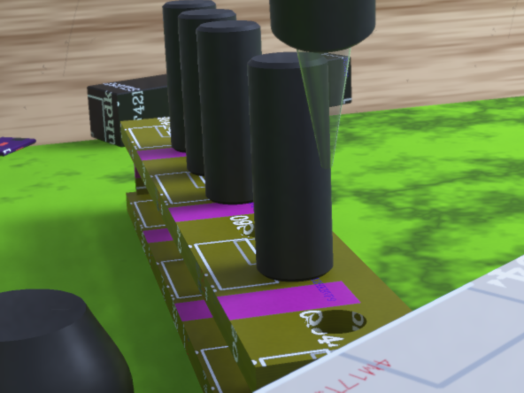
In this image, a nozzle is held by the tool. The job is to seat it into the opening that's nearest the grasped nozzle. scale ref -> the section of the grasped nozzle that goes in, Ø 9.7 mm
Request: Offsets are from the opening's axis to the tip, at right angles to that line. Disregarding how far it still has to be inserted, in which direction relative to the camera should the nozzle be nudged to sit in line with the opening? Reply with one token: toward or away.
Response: away

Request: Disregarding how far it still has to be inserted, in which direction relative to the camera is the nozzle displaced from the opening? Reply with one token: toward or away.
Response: toward

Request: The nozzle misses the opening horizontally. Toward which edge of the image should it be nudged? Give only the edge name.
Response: right

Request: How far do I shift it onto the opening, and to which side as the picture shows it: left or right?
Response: 0.9 mm to the right

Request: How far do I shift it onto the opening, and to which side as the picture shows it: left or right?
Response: 0.9 mm to the right

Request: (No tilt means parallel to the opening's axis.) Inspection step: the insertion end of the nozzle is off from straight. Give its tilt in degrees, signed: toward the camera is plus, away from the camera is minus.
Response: -21°

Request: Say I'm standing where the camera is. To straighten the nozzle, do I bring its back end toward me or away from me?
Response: Away

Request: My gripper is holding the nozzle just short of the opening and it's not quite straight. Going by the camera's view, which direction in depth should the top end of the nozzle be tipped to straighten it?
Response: Away from the camera
